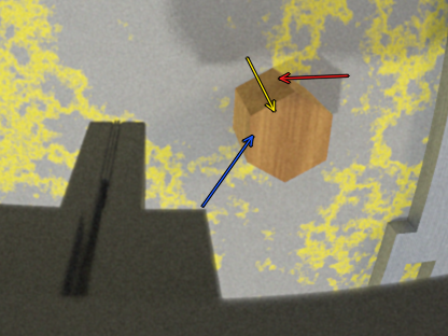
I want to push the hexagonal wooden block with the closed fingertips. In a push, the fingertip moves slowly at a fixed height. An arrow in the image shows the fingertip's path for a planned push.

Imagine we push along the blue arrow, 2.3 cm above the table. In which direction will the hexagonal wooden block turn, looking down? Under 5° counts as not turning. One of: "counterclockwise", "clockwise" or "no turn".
clockwise
